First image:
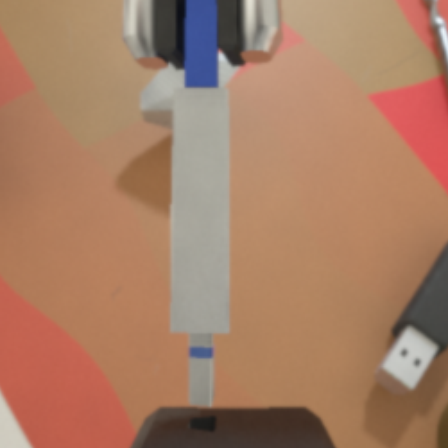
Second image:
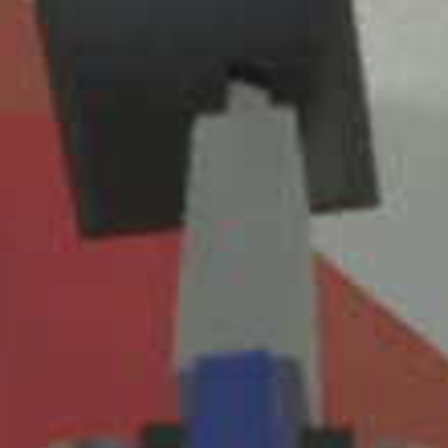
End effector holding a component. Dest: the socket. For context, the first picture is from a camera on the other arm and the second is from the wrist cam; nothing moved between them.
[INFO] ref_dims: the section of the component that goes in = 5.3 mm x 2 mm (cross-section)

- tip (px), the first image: [201, 402]
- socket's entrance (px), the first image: [202, 423]
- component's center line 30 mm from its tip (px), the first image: [202, 79]
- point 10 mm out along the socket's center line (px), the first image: [202, 314]
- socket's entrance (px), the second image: [254, 106]
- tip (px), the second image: [255, 120]
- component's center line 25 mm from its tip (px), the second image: [250, 394]
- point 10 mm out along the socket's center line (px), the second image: [249, 180]
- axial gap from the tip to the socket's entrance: 2.0 mm
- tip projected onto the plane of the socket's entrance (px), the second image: [256, 107]
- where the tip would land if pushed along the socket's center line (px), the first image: [201, 423]
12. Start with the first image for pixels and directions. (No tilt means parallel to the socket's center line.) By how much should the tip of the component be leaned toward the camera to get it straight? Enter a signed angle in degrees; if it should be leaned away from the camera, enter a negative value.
-5°
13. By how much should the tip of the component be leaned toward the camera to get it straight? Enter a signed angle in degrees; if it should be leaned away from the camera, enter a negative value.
-5°
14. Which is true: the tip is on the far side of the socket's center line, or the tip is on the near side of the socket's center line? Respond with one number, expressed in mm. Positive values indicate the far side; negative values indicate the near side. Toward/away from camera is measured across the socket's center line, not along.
0.1
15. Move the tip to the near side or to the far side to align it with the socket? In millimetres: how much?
near side, 0.1 mm
